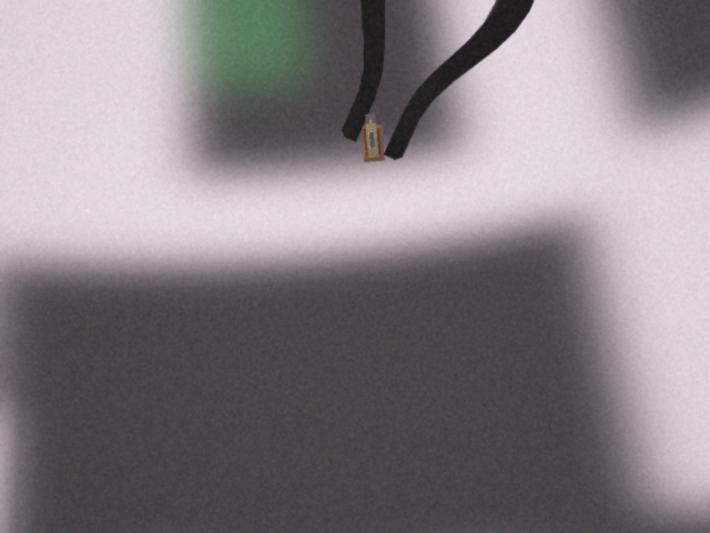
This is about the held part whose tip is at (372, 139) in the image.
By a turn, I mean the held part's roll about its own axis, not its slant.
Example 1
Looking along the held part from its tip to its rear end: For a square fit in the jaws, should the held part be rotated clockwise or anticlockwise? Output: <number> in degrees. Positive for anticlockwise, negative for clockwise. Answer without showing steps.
-29
